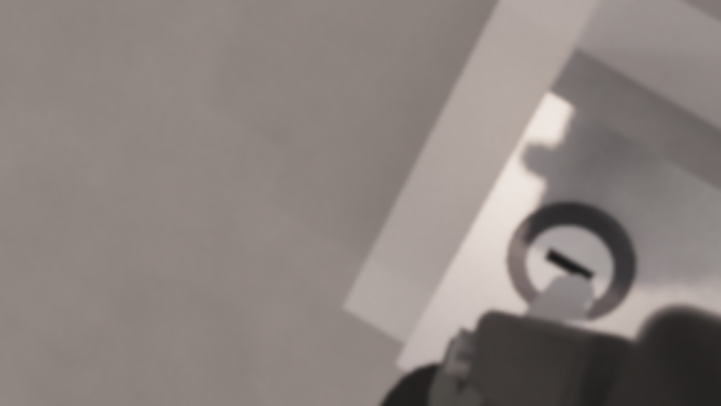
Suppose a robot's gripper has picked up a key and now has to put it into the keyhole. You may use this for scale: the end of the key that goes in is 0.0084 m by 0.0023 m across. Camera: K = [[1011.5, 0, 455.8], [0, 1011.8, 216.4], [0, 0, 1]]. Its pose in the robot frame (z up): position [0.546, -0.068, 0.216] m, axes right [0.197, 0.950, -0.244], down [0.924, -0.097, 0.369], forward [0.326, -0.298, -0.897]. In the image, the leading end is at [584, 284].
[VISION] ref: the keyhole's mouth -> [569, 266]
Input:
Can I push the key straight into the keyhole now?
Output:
Not yet. Swing the key's rear end 13° to the right and 9° nearer to the camera, pivoting on its leading end. Turn it 8° clockwise, as seen from its rear end. Move the key 0.32 cm to the left and 0.30 cm further from the camera. Then slide it straight in.
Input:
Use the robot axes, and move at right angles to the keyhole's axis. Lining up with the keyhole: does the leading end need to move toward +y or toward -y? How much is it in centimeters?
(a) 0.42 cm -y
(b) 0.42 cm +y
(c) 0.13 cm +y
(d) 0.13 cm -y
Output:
a
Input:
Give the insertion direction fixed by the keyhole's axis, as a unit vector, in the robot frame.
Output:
[0.00, 0.00, -1.00]
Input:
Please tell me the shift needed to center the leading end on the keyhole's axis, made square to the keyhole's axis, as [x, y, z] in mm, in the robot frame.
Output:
[1.3, -4.2, 0.0]
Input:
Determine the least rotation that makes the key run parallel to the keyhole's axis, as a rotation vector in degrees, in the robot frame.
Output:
[-15, -2, 0]
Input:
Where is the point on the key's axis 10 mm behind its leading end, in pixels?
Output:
[558, 316]
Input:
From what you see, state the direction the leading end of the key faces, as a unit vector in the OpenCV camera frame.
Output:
[0.48, -0.42, 0.77]
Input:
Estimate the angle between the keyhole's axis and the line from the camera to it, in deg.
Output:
26°
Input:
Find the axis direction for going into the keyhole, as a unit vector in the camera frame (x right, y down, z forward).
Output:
[0.24, -0.37, 0.90]
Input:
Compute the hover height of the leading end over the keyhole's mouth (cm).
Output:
1.07 cm
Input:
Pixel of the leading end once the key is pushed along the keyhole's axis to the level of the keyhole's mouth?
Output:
[592, 257]
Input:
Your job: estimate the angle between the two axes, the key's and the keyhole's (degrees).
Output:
16°
